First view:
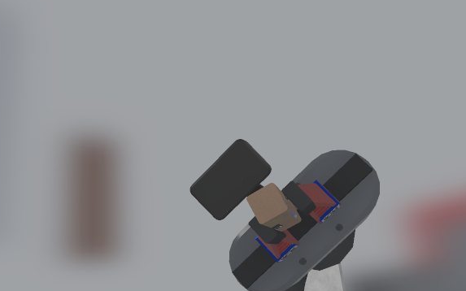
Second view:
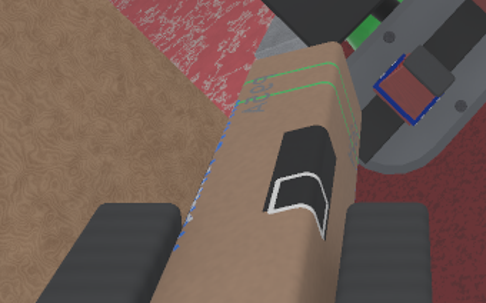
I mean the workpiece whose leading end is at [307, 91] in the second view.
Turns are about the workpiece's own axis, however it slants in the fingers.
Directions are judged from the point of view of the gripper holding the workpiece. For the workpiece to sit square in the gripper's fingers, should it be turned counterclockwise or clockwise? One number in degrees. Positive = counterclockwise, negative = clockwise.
-15
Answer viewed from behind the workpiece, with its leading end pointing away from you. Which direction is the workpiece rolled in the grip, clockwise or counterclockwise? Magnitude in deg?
counterclockwise, 15 deg
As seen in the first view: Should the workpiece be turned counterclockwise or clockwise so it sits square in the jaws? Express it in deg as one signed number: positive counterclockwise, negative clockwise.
15
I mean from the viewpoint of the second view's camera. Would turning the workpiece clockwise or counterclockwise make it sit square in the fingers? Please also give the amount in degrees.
clockwise, 15 deg
